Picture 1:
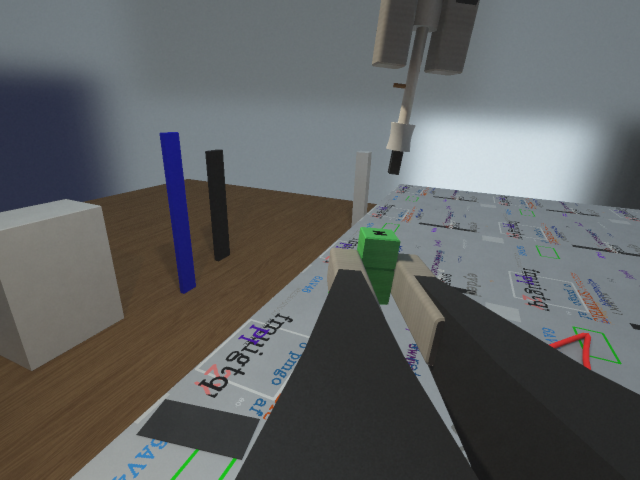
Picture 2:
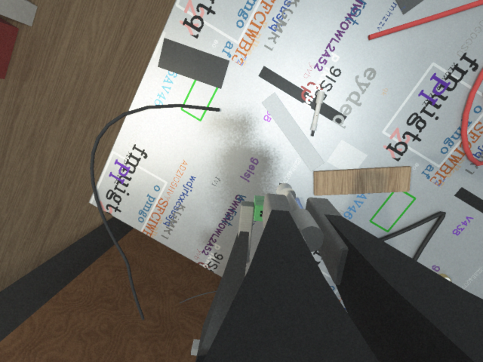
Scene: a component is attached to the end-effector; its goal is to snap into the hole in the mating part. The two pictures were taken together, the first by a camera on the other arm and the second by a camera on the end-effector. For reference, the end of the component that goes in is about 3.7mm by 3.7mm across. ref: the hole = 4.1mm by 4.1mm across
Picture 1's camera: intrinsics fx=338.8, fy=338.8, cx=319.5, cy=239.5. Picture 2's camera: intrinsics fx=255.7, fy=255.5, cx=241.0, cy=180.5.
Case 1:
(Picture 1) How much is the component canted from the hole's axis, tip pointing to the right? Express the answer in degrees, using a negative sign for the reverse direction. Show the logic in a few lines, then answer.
Tip at [393, 173]
50 mm back along its center line: [423, 22]
If it were straight, that would be at [419, 23]
The difference has a component of 4.0 px to the right
At about 3.1 px/mm, that's 4.0 / 3.1 = 1.3 mm
Its tail end leans asin(1.3 / 50) = 1° that way, so its tip points to the left
=> -1

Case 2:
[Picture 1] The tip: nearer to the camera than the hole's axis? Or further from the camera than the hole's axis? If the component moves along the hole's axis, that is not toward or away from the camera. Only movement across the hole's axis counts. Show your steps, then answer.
Picture 1: tip at [393, 173], hole at [379, 233]
Picture 2: tip at [281, 186], hole at [263, 213]
Let g be the gap along the axis, d the offset away from picture 1's camera, and s the offset to the right in picture 1
s ≈ 1.0 mm
In picture 1 it looks 23.2 mm out along the axis: 0.96 g + 0.29 d = 23.2
In picture 2 it looks -13.8 mm out along the axis: 0.36 g - 0.8 d + 0.48 s = -13.8
Solving: g = 16.5 mm, d = 25.3 mm
=> further
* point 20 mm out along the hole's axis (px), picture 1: [390, 172]
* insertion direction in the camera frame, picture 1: [-0.10, 0.94, 0.33]
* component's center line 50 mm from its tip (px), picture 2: [301, 221]
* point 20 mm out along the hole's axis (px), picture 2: [265, 225]
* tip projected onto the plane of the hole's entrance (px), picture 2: [278, 179]
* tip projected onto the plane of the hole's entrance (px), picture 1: [385, 215]

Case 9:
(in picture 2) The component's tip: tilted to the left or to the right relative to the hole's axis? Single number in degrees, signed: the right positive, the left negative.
0
